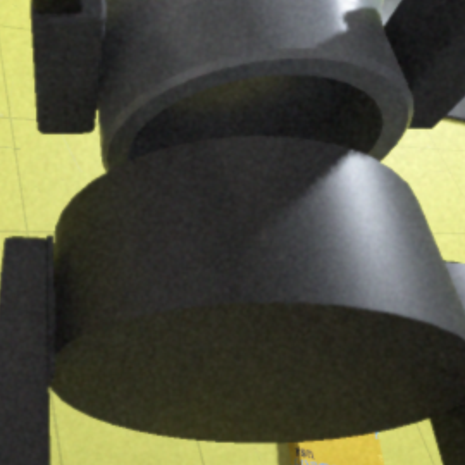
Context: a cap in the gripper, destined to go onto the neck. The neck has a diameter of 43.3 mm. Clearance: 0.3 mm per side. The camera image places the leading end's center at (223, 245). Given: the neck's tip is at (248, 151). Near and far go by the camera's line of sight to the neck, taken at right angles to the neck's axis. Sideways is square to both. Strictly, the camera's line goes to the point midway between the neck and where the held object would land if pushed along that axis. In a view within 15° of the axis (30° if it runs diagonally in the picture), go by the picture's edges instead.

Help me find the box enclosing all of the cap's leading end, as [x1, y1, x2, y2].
[54, 134, 418, 316]

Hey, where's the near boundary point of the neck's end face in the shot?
(234, 65)

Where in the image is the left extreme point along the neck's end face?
(111, 176)

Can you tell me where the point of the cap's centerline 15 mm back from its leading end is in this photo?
(239, 347)

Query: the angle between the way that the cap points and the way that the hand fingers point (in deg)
4

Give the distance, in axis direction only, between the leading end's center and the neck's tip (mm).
12.8

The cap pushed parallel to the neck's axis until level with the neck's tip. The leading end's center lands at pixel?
(209, 168)

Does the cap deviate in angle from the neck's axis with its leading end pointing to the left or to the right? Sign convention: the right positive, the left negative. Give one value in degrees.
1

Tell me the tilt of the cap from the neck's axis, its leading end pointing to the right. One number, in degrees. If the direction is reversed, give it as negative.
1

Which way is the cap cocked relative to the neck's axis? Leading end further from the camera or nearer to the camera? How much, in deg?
7° further

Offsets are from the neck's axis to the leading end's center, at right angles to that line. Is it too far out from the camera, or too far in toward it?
Too far out from the camera, 3.0 mm.

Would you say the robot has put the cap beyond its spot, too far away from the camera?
Yes

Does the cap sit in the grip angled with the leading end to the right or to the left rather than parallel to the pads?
Right
